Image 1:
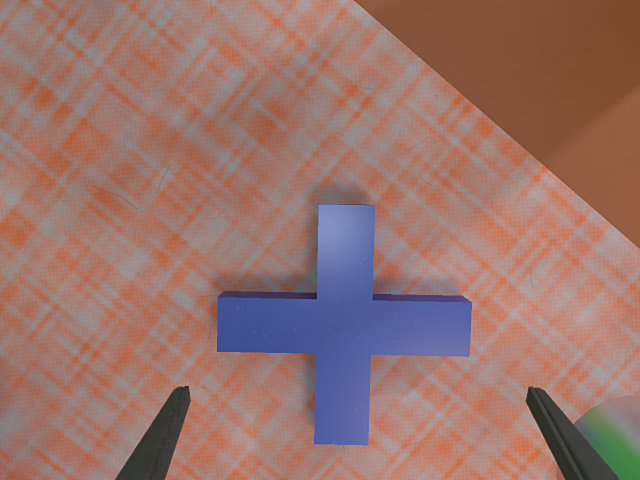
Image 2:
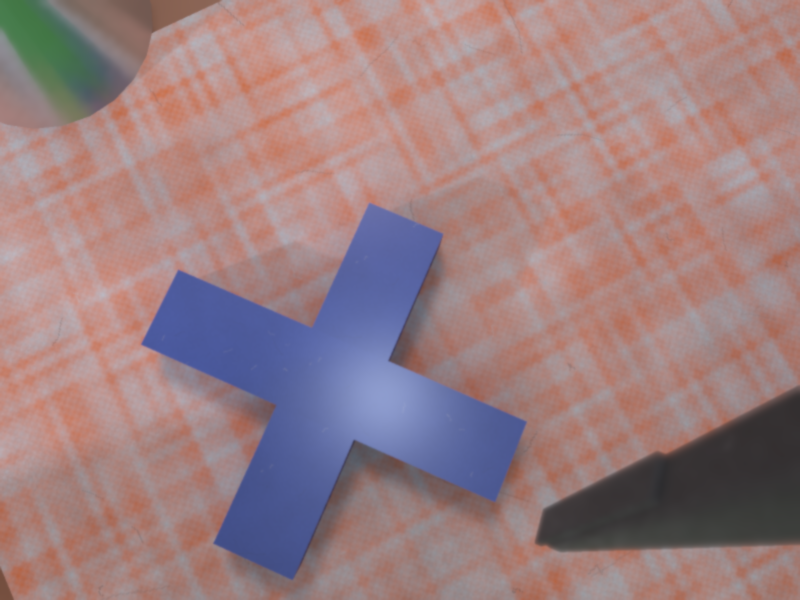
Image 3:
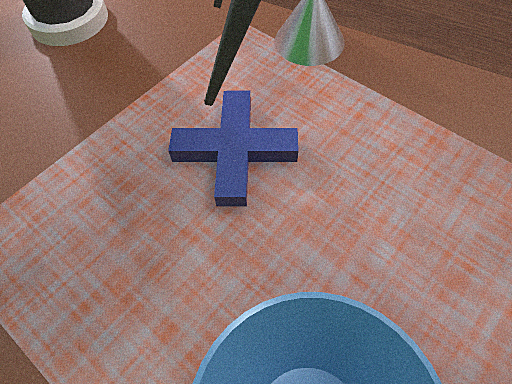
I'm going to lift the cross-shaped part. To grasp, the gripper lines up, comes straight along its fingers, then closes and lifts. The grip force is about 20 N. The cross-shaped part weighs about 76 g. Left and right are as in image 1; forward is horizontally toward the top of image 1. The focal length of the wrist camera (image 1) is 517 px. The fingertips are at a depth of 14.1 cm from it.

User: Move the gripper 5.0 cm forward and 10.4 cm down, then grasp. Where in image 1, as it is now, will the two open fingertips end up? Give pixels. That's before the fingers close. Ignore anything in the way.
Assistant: (244, 205) and (442, 205)

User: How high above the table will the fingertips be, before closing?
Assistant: 0.9 cm

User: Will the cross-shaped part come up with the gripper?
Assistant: Yes.
